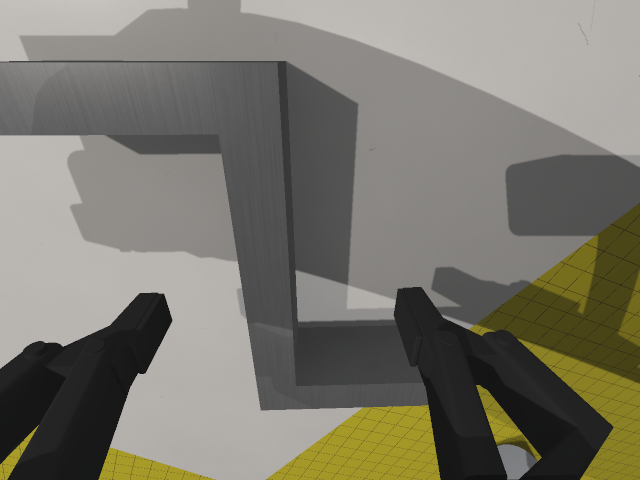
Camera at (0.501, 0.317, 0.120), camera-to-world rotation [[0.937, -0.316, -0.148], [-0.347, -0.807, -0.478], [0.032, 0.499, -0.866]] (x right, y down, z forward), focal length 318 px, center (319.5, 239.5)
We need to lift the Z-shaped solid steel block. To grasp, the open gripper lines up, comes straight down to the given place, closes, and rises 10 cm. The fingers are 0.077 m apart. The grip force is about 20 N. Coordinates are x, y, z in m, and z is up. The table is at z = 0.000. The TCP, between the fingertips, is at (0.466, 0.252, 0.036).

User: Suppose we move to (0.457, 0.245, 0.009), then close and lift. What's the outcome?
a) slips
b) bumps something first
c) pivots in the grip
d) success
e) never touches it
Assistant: d

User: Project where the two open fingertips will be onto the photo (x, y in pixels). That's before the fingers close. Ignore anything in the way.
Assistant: (183, 280) and (362, 277)
